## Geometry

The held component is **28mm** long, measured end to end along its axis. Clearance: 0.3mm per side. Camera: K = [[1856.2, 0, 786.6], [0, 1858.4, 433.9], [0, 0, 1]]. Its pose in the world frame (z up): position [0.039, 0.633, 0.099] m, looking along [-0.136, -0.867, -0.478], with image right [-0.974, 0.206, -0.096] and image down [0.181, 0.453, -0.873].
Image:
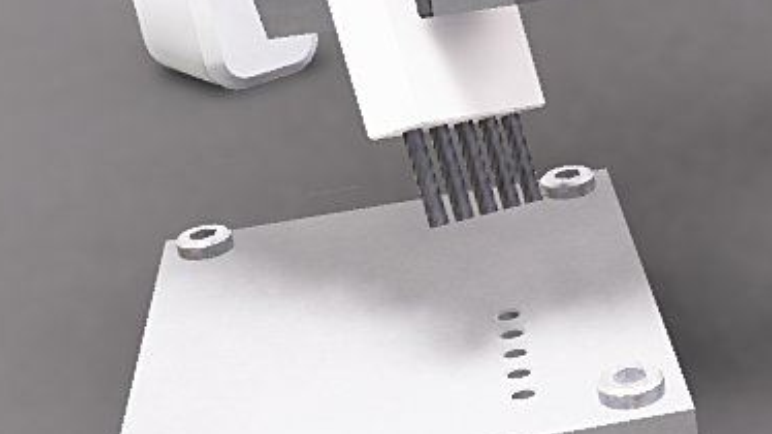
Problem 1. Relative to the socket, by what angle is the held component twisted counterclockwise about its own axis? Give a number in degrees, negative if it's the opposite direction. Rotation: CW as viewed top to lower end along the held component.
-29.1
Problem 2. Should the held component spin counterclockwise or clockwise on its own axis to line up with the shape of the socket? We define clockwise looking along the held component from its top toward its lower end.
Counterclockwise
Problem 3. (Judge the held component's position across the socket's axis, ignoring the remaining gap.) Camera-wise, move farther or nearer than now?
Nearer
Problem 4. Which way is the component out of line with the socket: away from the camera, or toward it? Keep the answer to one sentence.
It is out of line away from the camera.
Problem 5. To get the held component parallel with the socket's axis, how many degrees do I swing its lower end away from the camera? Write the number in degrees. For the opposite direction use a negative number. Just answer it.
21.1
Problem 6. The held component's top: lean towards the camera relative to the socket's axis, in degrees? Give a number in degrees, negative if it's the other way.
-21.1
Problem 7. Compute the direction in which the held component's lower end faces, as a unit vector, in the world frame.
[-0.10, 0.36, -0.93]
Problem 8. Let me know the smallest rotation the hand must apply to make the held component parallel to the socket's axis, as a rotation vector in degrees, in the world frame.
[-21, -6, 0]
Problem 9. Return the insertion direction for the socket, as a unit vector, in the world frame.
[0.00, 0.00, -1.00]
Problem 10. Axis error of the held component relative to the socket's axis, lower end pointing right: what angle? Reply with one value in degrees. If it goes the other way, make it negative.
5.8
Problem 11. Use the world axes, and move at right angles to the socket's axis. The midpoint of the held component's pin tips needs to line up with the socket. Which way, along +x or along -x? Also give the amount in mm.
0.0 mm
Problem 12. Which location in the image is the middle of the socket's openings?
(515, 351)
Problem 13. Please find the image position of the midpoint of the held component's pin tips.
(489, 213)
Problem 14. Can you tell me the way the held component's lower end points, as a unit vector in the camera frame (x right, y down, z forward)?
[0.26, 0.95, 0.15]
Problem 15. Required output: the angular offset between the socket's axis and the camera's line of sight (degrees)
65.1°
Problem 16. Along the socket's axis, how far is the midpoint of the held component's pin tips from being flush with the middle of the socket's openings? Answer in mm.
14.2 mm
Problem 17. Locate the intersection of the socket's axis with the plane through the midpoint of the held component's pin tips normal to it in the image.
(492, 228)
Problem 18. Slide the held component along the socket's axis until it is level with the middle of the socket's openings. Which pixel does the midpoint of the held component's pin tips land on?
(511, 334)
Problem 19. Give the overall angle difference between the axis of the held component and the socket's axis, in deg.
21.8°
